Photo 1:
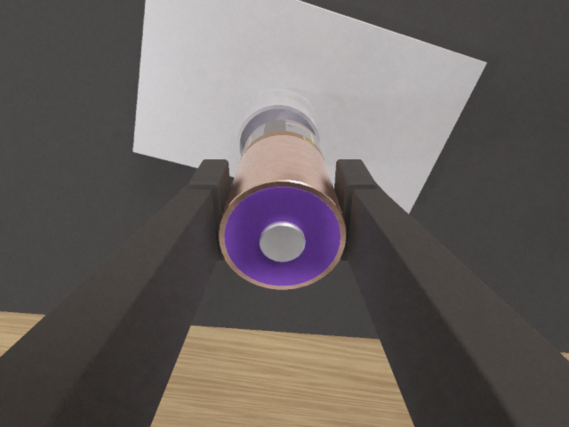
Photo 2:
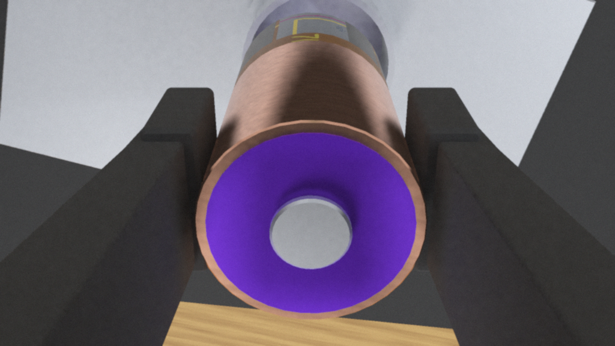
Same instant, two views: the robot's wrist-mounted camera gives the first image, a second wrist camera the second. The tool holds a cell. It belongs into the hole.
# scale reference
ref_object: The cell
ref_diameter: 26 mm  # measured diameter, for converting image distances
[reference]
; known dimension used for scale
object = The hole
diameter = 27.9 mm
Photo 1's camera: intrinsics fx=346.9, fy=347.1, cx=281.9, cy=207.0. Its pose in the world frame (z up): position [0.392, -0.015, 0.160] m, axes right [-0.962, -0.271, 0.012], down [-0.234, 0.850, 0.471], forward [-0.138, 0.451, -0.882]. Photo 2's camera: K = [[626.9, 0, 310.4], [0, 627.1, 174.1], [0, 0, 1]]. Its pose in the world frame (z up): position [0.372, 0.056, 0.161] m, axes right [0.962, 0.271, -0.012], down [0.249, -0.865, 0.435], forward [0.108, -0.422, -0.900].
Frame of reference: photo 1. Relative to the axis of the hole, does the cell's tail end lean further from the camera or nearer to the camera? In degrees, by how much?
nearer, 1°
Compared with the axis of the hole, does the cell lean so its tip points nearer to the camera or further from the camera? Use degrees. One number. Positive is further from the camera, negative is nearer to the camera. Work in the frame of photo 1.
1
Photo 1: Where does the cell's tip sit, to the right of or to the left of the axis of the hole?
right
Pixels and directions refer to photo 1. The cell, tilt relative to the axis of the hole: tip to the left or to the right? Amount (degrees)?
right, 1°
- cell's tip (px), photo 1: (282, 158)
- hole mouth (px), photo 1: (278, 148)
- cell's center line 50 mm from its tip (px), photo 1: (282, 240)
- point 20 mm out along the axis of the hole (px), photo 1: (278, 169)
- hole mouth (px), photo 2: (318, 66)
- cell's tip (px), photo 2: (310, 83)
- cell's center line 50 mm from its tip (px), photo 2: (310, 230)
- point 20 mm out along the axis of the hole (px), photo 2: (318, 99)
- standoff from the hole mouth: 11.2 mm
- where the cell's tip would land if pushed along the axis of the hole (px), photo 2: (311, 66)
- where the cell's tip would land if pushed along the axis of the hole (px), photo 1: (282, 147)
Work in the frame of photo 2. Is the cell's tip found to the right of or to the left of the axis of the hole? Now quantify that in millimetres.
left, 1.3 mm
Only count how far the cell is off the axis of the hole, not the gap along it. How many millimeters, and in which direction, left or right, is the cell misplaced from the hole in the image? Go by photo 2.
1.3 mm, left
